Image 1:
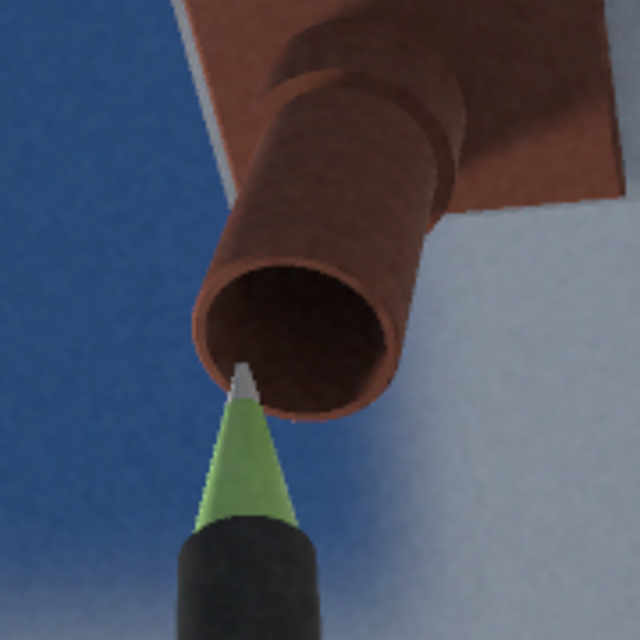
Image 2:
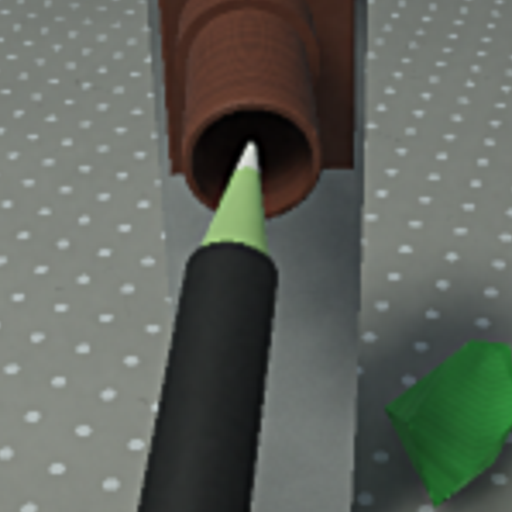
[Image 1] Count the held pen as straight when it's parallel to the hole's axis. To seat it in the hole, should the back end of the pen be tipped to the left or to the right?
left
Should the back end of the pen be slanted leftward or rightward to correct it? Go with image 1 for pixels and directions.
It should be slanted leftward.
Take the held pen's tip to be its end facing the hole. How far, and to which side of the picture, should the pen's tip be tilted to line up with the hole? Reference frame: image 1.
13° to the right
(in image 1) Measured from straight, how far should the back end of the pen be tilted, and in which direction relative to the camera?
2°, toward the camera
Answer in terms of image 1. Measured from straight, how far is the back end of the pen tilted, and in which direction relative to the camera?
2°, away from the camera
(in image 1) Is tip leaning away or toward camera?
toward
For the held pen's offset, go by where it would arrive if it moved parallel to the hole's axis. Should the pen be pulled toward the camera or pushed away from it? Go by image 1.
pulled
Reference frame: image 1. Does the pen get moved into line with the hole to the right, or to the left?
right
